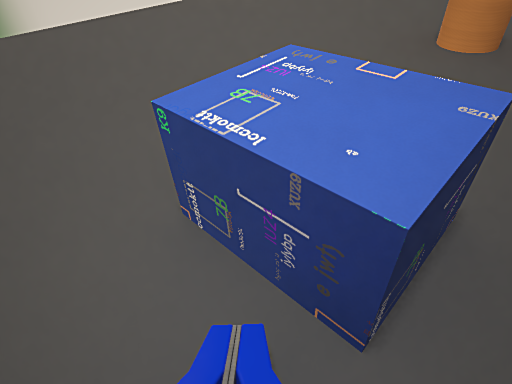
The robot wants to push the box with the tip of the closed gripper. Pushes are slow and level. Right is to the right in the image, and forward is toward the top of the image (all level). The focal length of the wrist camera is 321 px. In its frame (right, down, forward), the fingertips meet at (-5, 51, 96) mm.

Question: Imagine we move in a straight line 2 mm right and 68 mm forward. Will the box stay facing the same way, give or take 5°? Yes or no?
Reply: No

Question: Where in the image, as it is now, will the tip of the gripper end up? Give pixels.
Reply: (248, 205)

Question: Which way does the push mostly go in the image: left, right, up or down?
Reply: up

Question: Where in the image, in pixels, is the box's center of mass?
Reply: (318, 165)
